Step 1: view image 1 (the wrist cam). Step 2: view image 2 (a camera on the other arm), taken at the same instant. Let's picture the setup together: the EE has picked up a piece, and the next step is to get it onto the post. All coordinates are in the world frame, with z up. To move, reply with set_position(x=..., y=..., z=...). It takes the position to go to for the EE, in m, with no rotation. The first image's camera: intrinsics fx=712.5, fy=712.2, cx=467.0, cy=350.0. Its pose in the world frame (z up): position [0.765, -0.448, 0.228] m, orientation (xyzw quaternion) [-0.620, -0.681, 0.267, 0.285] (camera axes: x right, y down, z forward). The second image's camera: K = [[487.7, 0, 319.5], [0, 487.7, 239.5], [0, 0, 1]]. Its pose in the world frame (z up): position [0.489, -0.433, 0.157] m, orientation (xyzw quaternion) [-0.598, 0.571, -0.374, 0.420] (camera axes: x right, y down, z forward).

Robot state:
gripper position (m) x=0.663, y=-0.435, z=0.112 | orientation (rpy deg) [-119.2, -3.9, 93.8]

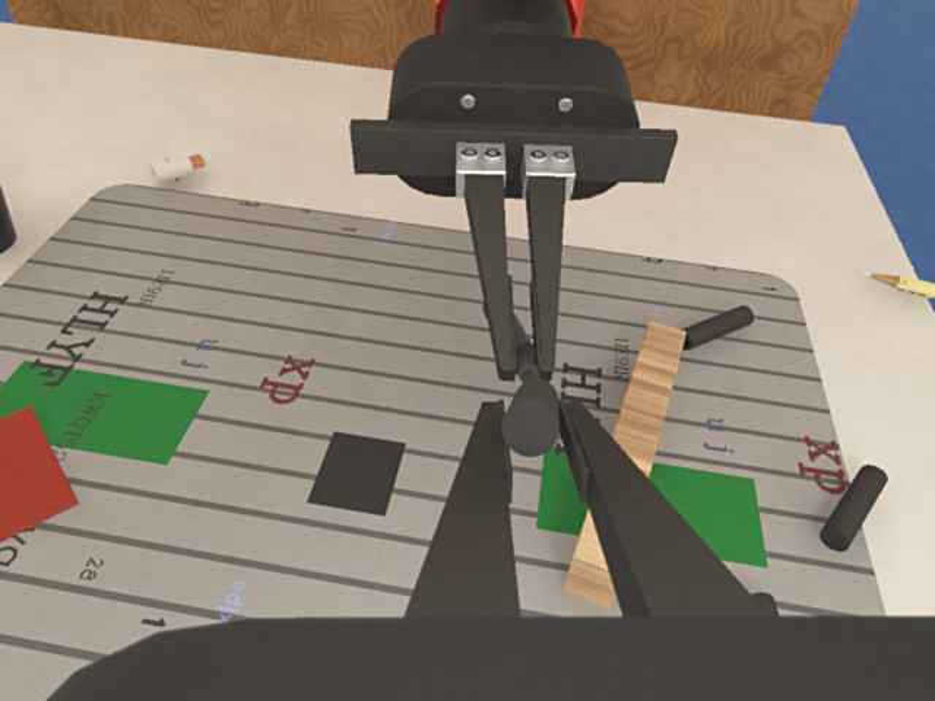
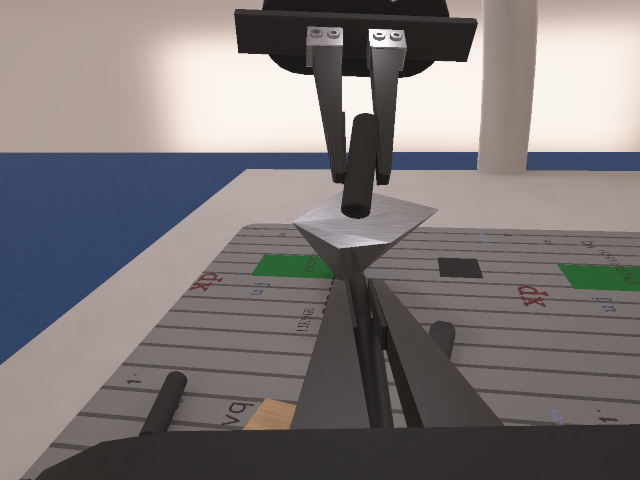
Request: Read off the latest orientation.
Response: [-119.2, -3.9, 93.8]
